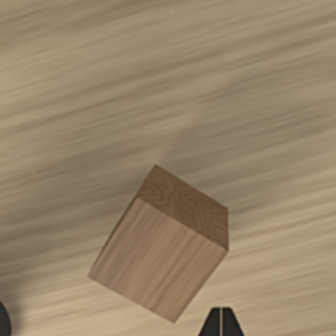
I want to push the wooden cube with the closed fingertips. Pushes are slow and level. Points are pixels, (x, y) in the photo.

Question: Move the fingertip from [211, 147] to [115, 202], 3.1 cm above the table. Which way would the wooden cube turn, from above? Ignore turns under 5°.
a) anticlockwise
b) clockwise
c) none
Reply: a
